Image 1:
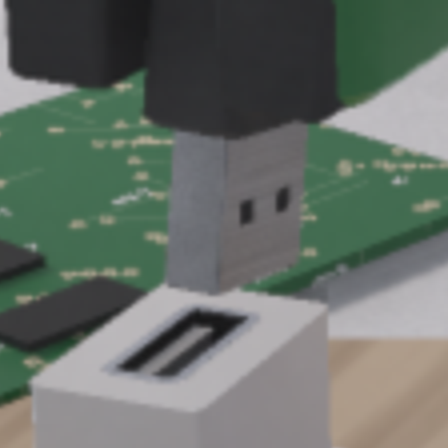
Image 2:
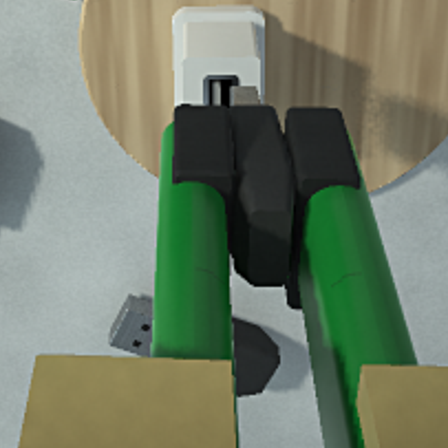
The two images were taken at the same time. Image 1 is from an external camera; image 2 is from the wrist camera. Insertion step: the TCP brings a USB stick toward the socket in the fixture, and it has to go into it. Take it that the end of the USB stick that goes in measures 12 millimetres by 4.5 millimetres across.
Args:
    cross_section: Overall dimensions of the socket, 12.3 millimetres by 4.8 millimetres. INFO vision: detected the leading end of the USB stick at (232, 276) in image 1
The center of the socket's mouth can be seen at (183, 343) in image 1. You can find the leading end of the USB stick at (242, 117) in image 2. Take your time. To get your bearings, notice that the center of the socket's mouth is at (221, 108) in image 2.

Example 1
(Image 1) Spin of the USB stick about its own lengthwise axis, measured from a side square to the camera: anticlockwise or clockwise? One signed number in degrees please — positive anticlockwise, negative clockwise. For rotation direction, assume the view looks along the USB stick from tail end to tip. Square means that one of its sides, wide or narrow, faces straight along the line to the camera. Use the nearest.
-29

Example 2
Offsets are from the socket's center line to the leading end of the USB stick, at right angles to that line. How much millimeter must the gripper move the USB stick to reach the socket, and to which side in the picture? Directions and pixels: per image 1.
3.8 mm to the left

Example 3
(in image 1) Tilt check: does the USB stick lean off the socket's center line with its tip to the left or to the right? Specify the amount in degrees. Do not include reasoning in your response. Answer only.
Left, 6°

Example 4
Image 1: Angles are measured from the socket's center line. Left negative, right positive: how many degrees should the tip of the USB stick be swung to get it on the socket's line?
6°

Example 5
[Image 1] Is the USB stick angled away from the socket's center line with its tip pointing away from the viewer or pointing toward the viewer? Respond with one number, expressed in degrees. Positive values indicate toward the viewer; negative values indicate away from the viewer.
7

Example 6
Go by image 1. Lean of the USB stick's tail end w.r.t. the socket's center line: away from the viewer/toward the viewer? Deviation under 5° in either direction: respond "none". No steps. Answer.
Away

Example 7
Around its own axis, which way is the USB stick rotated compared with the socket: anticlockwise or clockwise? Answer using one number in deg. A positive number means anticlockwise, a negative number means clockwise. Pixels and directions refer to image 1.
-2

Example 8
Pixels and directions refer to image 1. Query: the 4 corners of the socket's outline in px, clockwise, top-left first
(112, 369), (193, 308), (251, 317), (171, 379)

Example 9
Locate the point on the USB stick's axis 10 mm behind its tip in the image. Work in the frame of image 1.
(241, 142)

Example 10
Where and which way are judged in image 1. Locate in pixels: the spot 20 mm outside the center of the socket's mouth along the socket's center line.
(170, 85)

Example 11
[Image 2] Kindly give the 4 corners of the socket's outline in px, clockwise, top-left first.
(207, 79), (235, 78), (234, 136), (208, 136)

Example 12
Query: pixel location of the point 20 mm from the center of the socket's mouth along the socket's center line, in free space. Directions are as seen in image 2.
(226, 181)

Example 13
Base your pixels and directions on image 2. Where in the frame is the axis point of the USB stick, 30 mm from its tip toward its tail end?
(262, 216)

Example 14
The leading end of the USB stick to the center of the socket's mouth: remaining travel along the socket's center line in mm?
5.2 mm

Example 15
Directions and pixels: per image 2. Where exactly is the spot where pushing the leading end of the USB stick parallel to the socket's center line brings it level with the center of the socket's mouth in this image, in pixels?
(240, 100)

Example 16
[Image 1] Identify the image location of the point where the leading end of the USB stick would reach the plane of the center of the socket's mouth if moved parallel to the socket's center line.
(235, 342)
